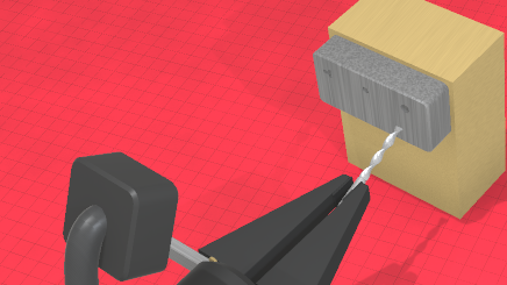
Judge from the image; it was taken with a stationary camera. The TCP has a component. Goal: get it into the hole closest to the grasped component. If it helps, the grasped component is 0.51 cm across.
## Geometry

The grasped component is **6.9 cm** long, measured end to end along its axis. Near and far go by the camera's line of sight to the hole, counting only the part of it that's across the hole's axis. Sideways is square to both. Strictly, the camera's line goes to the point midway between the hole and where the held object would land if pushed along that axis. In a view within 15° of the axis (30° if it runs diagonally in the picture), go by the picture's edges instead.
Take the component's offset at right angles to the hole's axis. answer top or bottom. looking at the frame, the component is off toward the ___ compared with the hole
bottom
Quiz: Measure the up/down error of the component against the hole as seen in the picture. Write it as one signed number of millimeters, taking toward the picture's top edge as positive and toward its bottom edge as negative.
-5.4 mm
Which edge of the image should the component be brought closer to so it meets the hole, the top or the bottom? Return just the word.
top
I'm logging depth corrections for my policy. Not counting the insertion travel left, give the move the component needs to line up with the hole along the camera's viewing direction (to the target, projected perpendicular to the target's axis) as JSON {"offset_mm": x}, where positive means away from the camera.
{"offset_mm": -7.3}
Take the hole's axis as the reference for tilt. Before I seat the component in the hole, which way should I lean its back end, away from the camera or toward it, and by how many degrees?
Toward the camera, by 5 degrees.
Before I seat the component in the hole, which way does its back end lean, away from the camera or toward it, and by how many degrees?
Away from the camera, by 5 degrees.
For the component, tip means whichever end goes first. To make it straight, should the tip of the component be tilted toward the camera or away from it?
The tip should be tilted 5° away from the camera.
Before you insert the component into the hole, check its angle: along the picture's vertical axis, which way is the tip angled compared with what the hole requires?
Up
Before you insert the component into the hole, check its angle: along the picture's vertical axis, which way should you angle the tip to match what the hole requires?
Down
